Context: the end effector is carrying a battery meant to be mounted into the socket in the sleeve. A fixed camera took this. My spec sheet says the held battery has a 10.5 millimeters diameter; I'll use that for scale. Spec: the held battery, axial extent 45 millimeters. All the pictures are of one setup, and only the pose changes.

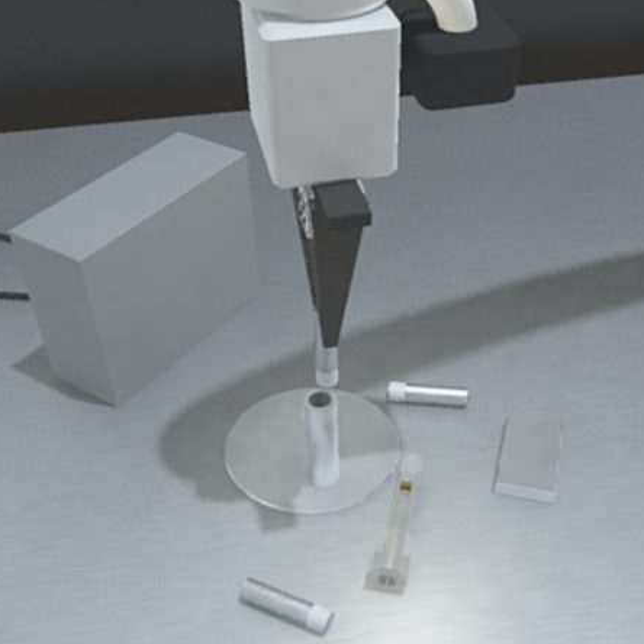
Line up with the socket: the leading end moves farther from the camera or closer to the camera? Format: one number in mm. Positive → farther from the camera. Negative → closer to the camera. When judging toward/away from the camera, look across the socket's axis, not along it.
-13
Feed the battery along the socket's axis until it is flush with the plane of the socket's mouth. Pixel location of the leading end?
(327, 381)

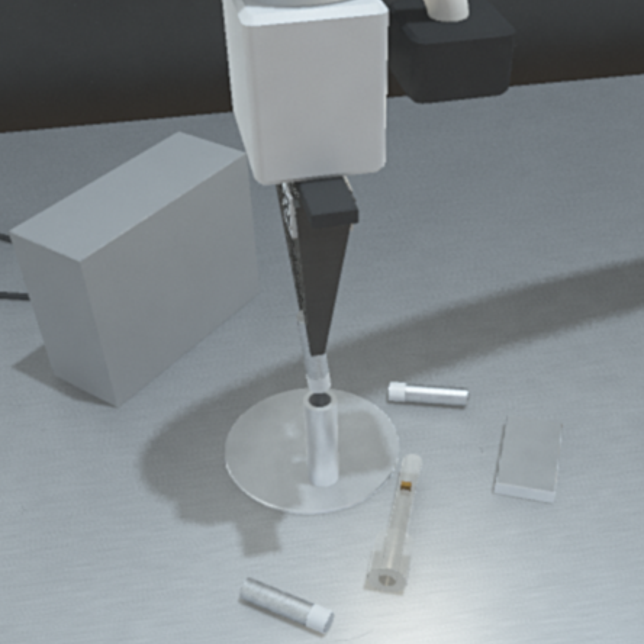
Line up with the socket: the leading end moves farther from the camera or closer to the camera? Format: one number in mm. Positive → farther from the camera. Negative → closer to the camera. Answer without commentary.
0
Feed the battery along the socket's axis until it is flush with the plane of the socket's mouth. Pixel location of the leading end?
(320, 399)
